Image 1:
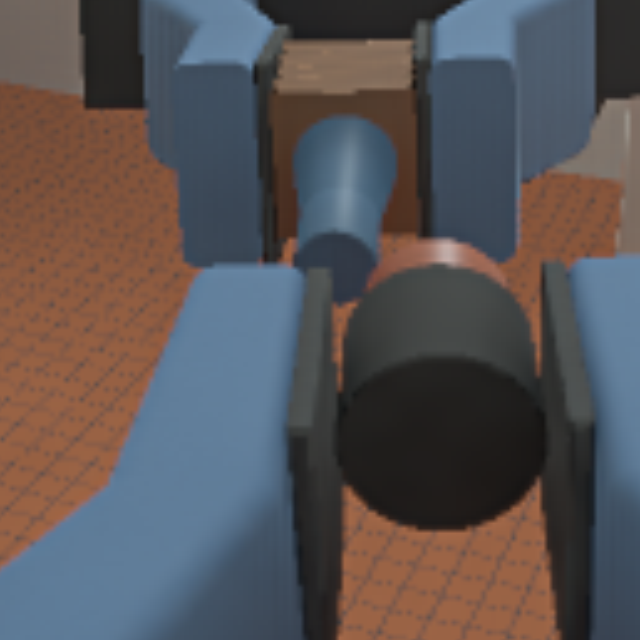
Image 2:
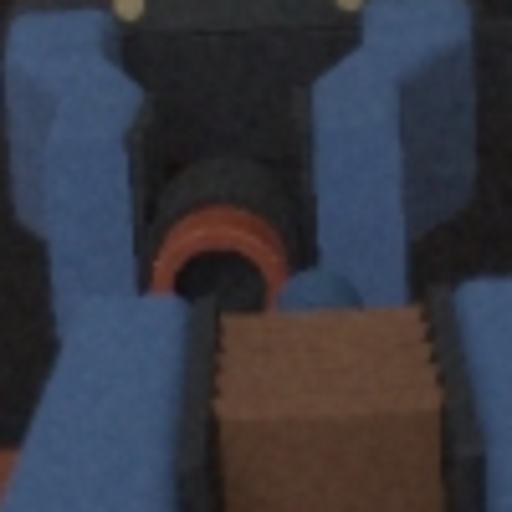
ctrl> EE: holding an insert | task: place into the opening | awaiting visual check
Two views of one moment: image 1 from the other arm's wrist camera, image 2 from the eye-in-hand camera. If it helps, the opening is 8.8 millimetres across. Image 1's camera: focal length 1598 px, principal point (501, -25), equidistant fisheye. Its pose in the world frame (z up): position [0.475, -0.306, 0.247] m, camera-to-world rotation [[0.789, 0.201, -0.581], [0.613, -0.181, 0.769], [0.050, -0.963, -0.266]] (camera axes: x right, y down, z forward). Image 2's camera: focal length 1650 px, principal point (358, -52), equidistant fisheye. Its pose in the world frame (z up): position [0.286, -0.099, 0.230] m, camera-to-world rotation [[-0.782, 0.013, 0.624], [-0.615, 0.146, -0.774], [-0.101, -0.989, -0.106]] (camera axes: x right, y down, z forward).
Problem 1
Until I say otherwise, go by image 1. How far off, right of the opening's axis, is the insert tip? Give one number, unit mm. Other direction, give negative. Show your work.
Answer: Leading end at (335, 269), opening at (437, 304)
Gap along the axis ≈ 7.0 mm
Pushed straight in, it lands at (331, 302)
Its miss has a component of 105.4 px left
Scale that way ≈ 11.22 px/mm
Offset = 105.4 / 11.22 = 9.4 mm
Answer: -9.4

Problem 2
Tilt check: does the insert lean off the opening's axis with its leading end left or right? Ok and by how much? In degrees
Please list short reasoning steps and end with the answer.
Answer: Leading end at (335, 269)
30 mm back along its center line: (346, 150)
If it were straight, that would be at (348, 150)
The difference has a component of 1.3 px left
At about 9.03 px/mm, that's 1.3 / 9.03 = 0.1 mm
Its rear end leans asin(0.1 / 30) = 0° that way
Answer: 0°
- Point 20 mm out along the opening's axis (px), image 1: (434, 214)
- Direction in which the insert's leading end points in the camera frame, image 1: [0.05, 0.26, -0.96]
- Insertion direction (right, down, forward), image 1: [0.05, 0.26, -0.96]
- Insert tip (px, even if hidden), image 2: (318, 308)
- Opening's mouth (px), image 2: (219, 294)
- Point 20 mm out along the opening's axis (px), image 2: (211, 366)
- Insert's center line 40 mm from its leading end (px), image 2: (332, 490)
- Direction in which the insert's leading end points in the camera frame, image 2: [-0.05, -0.11, 0.99]
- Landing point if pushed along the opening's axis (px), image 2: (316, 285)
